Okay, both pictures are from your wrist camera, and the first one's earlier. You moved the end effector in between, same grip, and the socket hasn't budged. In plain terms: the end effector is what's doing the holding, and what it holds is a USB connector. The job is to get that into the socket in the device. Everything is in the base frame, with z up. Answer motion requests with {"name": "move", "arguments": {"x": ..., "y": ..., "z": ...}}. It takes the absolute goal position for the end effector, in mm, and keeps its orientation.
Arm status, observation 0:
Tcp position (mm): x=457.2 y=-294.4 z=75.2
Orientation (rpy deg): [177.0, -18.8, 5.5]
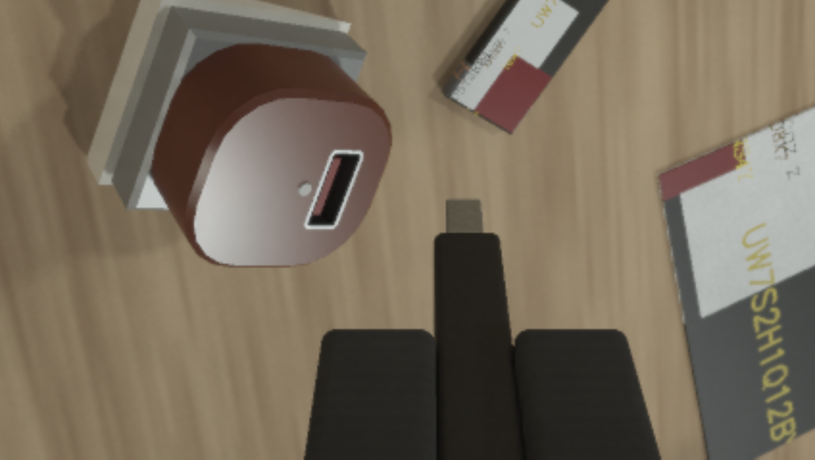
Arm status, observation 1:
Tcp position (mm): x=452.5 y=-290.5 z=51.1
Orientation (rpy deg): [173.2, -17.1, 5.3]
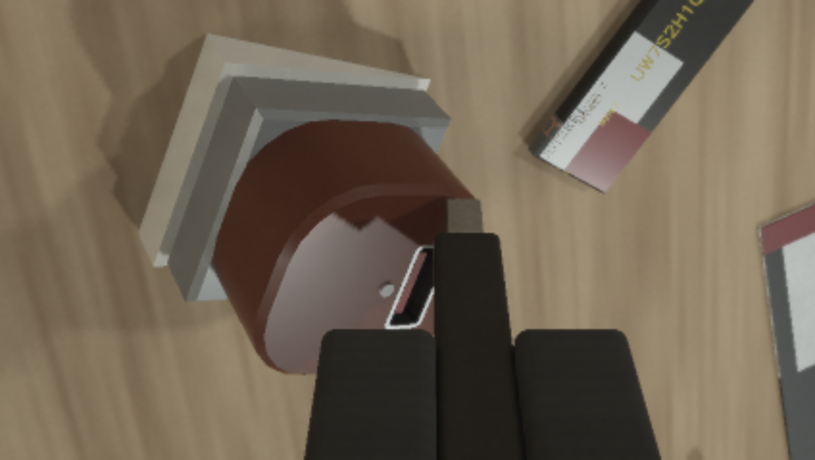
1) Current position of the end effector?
x=452.5 y=-290.5 z=51.1

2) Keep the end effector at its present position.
{"name": "move", "arguments": {"x": 452.5, "y": -290.5, "z": 51.1}}
